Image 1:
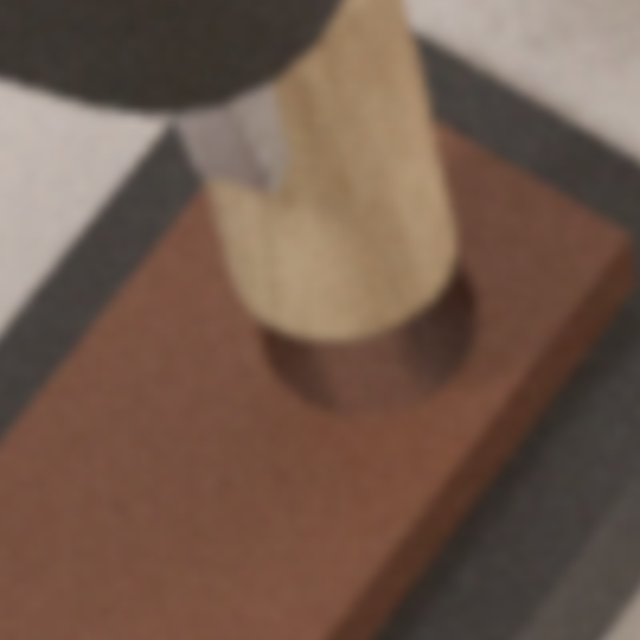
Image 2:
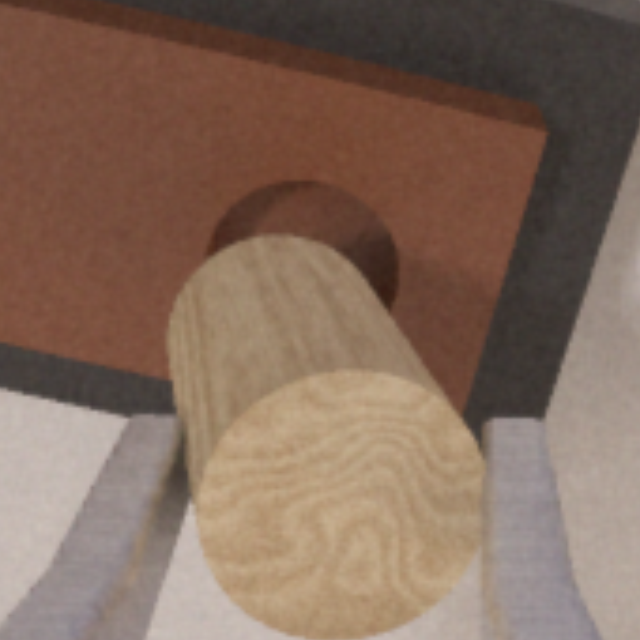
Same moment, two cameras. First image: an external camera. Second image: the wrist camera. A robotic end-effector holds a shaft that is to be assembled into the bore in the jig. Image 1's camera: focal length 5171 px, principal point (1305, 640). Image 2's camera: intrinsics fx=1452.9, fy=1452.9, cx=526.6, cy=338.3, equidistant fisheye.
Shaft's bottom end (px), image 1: (343, 251)
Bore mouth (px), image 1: (368, 318)
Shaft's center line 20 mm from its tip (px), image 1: (318, 149)
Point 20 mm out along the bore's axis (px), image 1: (352, 249)
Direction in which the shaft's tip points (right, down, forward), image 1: [0.00, 0.58, 0.82]
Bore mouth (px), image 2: (301, 273)
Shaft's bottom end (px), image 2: (275, 341)
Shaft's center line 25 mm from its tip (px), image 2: (301, 404)
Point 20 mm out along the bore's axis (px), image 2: (293, 329)
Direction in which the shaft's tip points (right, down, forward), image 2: [-0.28, -0.29, 0.91]
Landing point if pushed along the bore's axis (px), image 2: (286, 273)
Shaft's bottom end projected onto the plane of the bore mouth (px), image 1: (362, 332)

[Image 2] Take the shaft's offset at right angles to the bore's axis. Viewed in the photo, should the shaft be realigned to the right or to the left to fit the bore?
Right

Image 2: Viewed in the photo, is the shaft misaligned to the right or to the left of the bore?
Left

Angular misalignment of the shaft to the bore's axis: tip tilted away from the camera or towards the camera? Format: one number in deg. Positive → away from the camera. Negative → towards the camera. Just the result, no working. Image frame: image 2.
9

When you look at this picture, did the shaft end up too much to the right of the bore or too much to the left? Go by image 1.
left

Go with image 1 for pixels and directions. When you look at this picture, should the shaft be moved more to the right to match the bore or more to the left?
right

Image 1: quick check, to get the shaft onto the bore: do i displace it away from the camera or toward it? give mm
away from the camera, 1.9 mm
